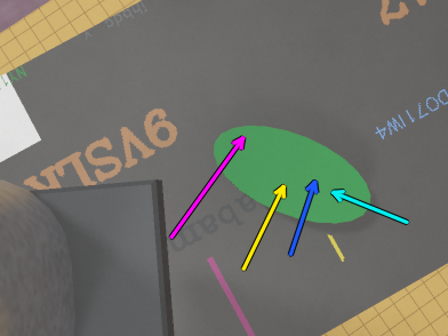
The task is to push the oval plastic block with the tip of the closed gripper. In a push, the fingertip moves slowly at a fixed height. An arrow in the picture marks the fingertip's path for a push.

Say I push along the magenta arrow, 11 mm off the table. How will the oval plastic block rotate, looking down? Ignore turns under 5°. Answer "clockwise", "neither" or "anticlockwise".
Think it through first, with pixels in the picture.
The push goes from (171, 237) to (242, 138).
In the picture, it goes mostly up.
The center of mass is at (289, 174).
The push's line passes left of the center of mass.
Pushing up, left of the center of mass, turns it clockwise.
Answer: clockwise
